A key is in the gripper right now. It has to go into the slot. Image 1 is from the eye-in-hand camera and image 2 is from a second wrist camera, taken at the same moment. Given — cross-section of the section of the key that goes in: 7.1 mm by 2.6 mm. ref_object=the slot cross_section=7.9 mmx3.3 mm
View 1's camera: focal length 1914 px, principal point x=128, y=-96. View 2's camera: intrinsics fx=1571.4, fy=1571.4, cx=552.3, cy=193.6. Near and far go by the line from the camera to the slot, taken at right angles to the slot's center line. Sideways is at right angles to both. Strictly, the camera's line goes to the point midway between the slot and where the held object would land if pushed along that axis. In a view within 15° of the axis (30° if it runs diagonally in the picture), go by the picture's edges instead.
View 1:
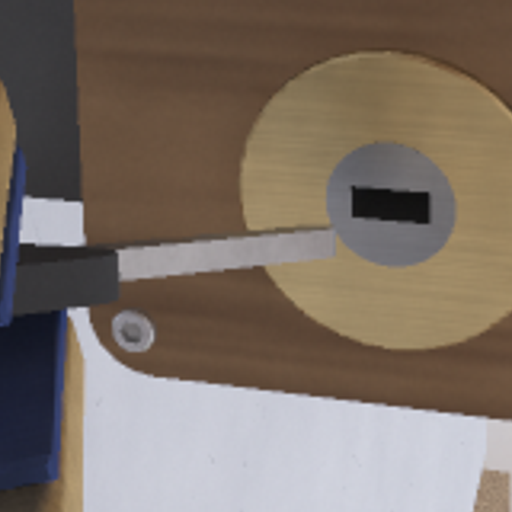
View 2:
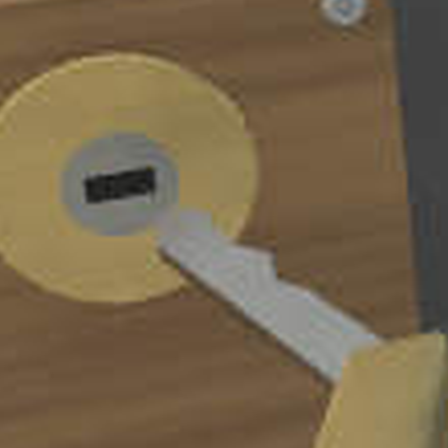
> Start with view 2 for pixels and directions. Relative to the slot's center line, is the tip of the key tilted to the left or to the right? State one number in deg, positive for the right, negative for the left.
-29
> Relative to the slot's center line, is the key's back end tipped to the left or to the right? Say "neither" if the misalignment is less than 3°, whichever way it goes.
Right
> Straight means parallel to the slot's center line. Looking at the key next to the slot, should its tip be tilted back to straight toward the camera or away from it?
Its tip should be tilted back away from the camera.
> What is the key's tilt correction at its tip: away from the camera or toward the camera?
The tip needs 16° away from the camera.
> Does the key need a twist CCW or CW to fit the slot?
It needs a 10° twist CW.
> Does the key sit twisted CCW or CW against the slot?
It sits twisted 10° CCW.
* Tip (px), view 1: x=327, y=239
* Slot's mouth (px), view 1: x=390, y=205
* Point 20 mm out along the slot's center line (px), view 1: x=346, y=286
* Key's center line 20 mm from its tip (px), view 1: x=173, y=255
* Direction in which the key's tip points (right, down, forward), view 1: [0.75, 0.05, 0.66]
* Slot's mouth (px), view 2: x=120, y=185
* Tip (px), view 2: x=166, y=219
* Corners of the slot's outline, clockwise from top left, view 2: x=82, y=178, x=153, y=166, x=157, y=191, x=87, y=204
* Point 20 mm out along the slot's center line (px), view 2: x=138, y=270
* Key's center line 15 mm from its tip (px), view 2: x=258, y=288
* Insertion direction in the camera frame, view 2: [-0.32, -0.44, 0.84]
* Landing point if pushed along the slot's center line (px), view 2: x=156, y=179
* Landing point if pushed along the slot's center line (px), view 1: x=350, y=201
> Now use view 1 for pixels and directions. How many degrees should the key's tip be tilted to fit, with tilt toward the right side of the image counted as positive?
-33°
